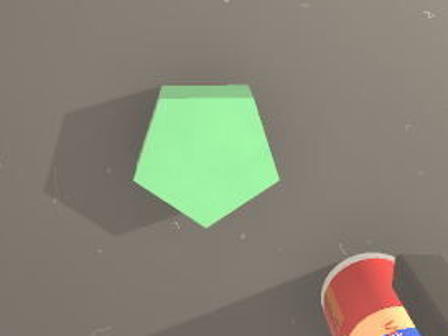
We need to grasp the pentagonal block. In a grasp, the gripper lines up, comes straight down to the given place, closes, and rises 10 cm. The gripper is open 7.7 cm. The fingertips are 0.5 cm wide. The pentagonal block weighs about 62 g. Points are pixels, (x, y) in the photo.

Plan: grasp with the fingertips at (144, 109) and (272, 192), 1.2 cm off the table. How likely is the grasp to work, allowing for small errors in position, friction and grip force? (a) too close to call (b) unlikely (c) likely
c
